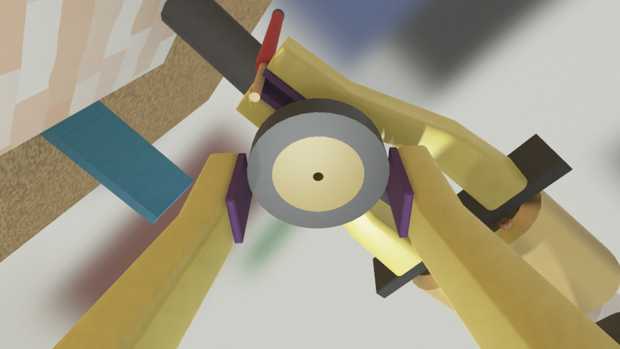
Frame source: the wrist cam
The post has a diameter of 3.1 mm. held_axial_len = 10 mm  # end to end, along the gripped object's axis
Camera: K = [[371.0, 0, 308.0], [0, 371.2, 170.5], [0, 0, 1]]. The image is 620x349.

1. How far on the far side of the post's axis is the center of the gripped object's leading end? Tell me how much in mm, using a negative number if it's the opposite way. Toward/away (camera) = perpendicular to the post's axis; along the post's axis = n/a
+19.6

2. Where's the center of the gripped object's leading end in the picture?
[317, 158]

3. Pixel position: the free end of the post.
[254, 97]

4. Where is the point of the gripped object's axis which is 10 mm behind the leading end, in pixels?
[318, 176]

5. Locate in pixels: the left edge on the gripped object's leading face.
[251, 152]

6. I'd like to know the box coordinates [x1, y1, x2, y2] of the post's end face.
[249, 92, 259, 102]

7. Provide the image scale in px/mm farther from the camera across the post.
3.1

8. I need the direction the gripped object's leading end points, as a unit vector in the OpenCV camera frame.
[0.00, -0.57, 0.82]

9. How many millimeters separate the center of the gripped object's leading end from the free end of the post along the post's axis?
0.1 mm

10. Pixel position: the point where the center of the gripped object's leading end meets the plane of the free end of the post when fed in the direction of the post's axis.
[317, 158]

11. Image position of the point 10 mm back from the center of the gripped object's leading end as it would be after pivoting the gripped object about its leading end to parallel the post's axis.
[318, 176]
